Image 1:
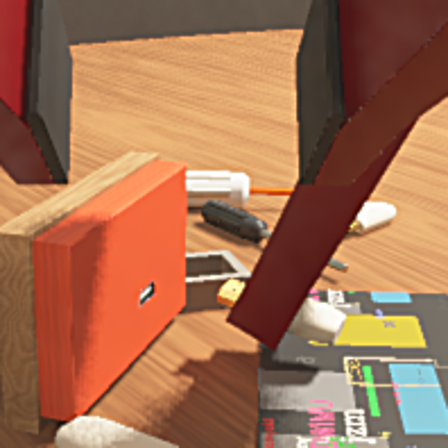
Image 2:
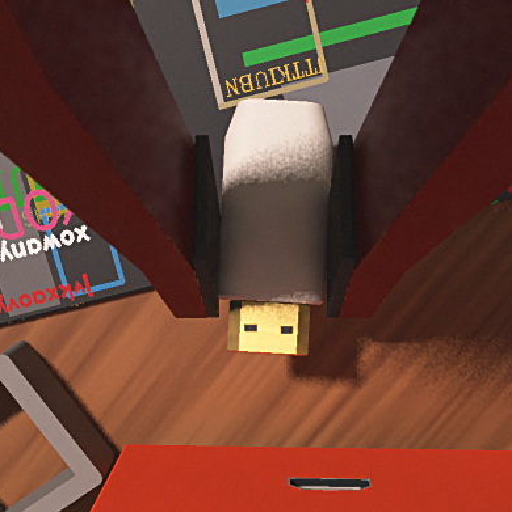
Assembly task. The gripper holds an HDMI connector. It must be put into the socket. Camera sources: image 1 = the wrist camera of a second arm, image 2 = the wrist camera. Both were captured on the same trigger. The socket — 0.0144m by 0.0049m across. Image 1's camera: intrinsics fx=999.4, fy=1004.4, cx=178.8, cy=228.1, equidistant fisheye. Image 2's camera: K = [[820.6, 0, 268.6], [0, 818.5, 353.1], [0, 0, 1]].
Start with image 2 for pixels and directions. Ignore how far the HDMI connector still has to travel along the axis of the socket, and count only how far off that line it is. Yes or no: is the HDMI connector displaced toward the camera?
Yes
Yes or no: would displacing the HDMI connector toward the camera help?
No
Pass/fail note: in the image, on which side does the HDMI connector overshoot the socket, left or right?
Left
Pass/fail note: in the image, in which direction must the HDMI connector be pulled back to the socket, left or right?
Right
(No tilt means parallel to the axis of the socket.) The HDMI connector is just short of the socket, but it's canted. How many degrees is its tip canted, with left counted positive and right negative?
+2°
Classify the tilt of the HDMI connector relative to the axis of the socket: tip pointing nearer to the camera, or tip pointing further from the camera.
Nearer
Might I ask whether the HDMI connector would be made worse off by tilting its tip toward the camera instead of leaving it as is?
Yes
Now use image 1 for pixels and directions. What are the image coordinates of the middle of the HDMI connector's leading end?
(224,289)
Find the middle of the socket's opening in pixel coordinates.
(147,293)
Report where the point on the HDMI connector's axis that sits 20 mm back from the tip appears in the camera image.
(277,307)
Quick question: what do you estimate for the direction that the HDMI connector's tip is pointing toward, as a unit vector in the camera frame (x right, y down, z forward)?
[-0.91, -0.31, 0.29]
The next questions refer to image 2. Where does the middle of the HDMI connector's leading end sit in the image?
(267,353)
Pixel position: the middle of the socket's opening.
(329,484)
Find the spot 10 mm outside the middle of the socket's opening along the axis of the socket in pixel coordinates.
(331,431)
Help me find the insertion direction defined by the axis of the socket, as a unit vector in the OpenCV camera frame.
[-0.01, 0.97, 0.23]
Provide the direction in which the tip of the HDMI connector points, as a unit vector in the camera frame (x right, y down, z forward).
[-0.06, 1.00, 0.02]
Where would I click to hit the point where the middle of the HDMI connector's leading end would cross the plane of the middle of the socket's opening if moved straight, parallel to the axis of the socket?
(265,484)
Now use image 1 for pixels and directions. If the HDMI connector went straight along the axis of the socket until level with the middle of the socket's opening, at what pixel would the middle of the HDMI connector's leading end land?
(159,280)
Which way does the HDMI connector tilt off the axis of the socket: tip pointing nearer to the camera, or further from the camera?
Nearer
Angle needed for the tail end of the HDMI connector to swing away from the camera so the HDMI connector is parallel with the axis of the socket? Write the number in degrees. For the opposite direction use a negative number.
-2
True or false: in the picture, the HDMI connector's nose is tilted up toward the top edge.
True
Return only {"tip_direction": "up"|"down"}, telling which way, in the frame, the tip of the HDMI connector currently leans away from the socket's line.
{"tip_direction": "up"}
